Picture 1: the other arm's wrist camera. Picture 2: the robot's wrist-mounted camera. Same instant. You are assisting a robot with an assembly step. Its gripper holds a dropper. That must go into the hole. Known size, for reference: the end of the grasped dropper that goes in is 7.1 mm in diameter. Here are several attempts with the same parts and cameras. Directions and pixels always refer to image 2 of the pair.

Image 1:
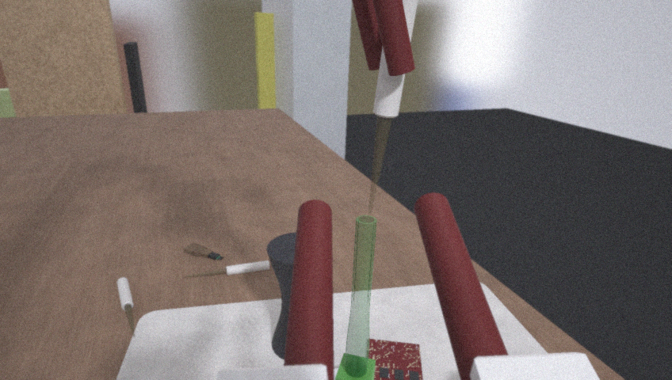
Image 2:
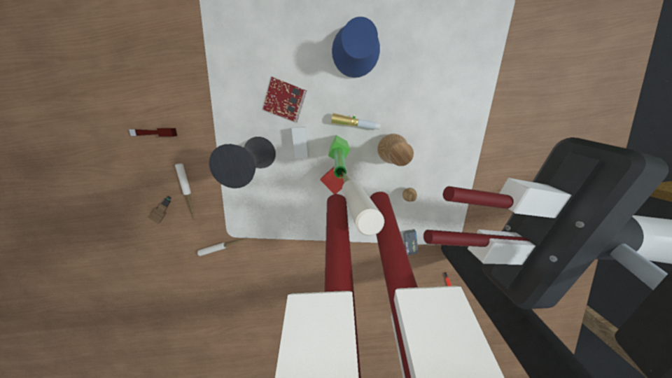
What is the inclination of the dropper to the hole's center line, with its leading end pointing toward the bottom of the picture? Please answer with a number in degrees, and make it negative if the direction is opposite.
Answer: 3

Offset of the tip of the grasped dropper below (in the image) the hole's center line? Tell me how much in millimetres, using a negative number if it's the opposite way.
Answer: -0.9

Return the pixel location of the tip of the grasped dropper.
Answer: [342, 172]

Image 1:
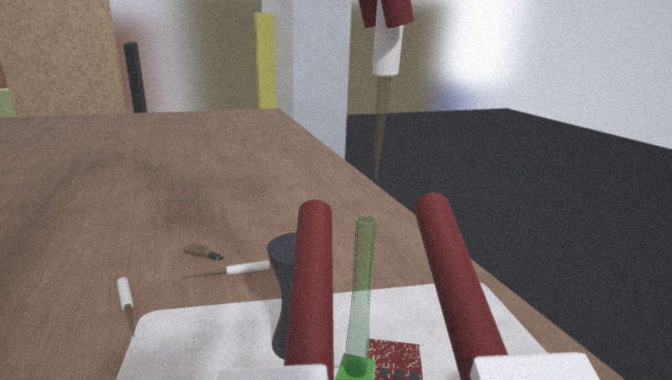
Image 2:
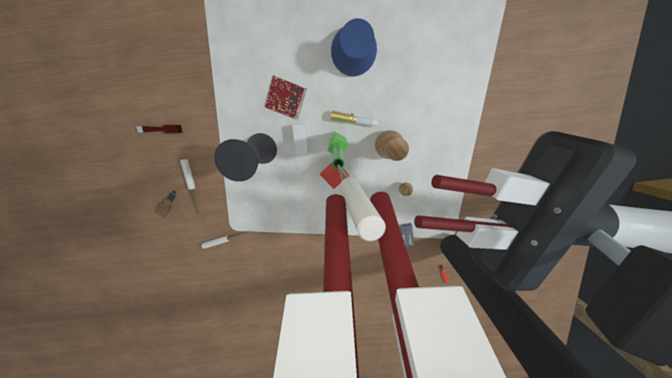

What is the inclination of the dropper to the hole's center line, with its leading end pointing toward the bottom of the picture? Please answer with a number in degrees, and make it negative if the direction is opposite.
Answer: -2

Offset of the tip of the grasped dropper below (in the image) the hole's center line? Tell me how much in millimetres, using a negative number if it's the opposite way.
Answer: -3.4

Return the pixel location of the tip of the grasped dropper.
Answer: [338, 165]

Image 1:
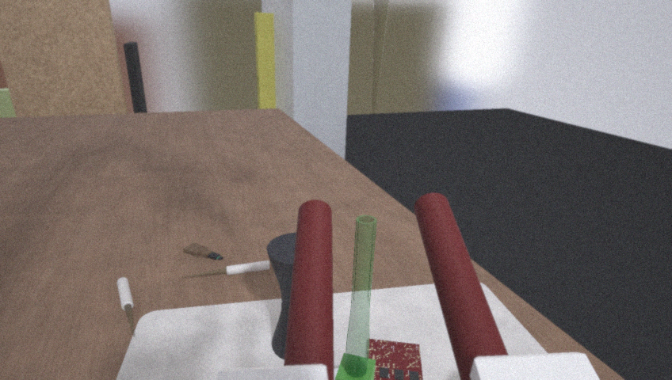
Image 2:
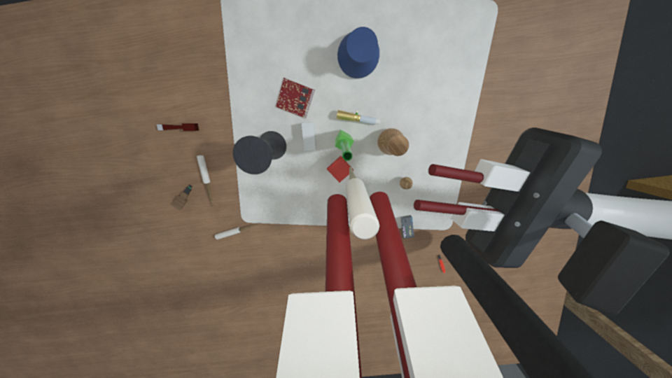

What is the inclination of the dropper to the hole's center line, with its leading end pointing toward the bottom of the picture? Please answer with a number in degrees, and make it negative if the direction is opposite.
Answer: 0

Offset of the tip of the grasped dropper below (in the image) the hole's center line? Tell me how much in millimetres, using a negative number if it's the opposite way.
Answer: 0.0

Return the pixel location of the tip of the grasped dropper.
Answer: [350, 167]

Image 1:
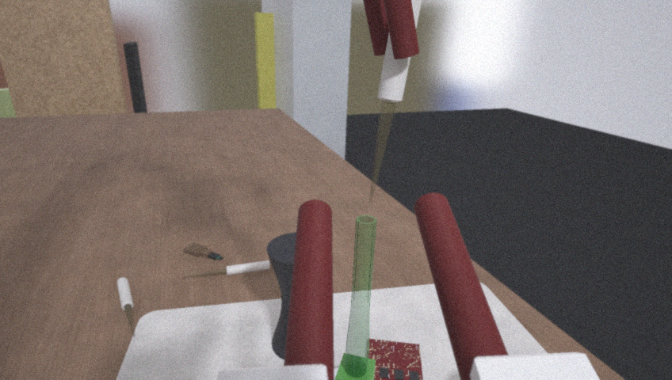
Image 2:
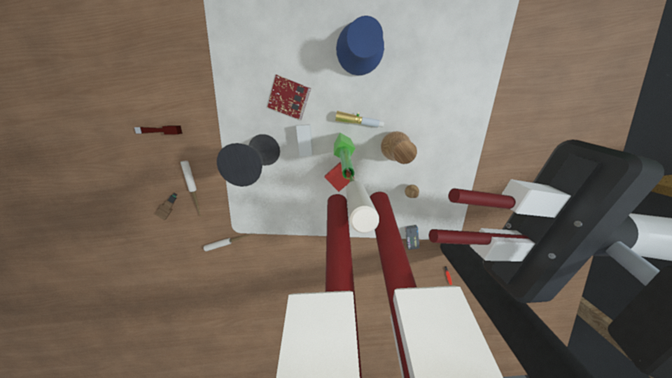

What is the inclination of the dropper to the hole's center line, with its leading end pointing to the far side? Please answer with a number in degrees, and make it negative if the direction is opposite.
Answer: 7

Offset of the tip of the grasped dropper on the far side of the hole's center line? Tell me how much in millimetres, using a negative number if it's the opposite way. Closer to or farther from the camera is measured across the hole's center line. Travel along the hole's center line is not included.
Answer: -0.8

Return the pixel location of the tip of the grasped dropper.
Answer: [350, 175]
